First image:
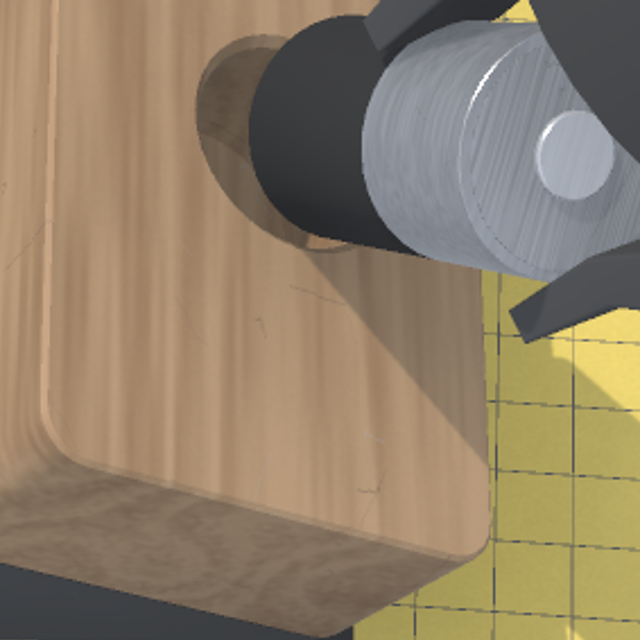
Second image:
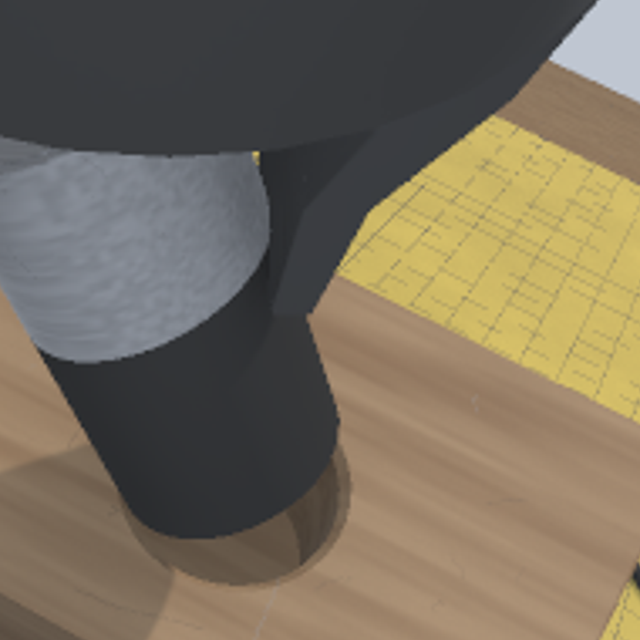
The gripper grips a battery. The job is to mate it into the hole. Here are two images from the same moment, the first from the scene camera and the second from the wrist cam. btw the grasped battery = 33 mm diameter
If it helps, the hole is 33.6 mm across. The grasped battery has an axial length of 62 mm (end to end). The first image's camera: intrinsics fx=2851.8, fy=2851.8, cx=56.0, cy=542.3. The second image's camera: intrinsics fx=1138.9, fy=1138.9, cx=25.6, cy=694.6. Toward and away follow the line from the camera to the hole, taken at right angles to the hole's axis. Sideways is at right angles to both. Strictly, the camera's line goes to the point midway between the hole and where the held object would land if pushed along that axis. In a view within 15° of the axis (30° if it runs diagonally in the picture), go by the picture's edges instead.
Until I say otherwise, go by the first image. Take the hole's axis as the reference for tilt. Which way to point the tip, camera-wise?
Toward the camera.
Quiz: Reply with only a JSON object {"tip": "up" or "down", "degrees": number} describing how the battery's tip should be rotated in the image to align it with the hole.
{"tip": "down", "degrees": 20}
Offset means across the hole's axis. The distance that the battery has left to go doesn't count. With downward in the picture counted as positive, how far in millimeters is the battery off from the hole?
+3 mm
